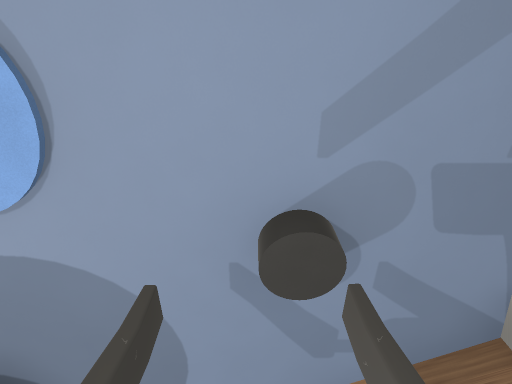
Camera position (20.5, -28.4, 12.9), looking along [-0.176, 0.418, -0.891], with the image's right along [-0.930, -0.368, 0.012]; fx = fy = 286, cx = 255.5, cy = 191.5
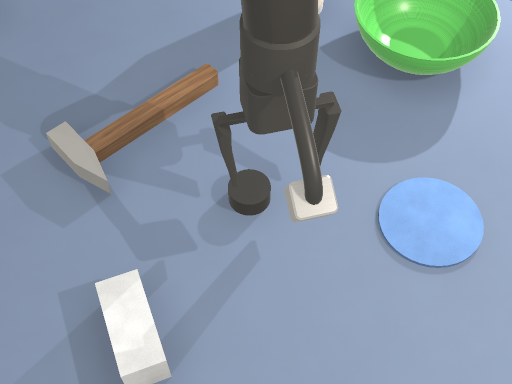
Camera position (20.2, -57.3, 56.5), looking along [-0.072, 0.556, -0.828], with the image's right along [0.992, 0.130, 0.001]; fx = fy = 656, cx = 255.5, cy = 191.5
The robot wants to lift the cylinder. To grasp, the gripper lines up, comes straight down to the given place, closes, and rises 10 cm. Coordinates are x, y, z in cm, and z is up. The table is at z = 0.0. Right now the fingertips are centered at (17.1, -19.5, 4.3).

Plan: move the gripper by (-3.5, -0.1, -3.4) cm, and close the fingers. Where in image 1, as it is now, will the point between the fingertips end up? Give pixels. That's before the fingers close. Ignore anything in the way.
(314, 267)

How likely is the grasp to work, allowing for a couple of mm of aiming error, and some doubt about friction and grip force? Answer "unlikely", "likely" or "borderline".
likely

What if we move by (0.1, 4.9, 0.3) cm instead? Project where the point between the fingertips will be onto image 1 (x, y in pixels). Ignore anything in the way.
(214, 374)

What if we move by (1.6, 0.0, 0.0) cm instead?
(216, 292)

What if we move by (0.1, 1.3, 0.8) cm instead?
(239, 340)

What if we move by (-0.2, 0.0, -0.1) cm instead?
(257, 301)
